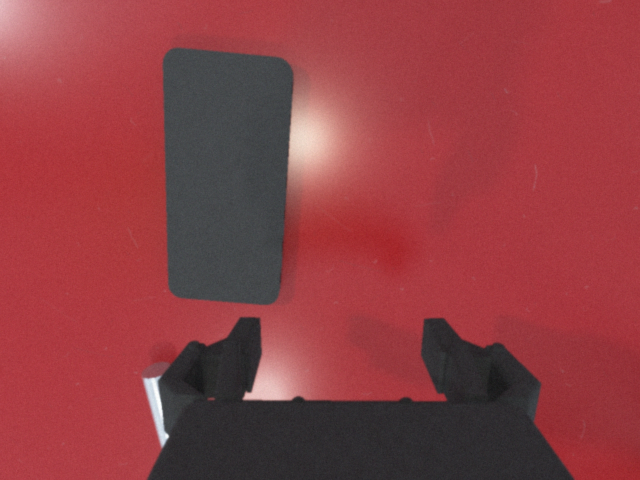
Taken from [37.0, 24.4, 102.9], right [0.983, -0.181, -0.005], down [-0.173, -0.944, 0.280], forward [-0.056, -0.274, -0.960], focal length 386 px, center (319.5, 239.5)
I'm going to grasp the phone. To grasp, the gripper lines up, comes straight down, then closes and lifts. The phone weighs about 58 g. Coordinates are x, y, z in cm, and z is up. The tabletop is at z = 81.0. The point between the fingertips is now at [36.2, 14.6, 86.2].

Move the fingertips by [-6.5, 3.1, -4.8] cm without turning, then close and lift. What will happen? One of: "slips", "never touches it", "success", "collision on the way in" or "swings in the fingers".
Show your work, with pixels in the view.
Open fingertips: [154, 265] and [285, 266]
Their height above the table: 0.4 cm
Way in: clear.
The fingers overlap it by 0.4 cm from their tips.
Width at the pads: 6.7 cm
Once gripped, the pads press on it head-on.
Weight: about 58 g
Center of mass: [227, 187], 4.7 cm horizontally from the middle of where it's gripped
The pads can hold that.
Answer: success
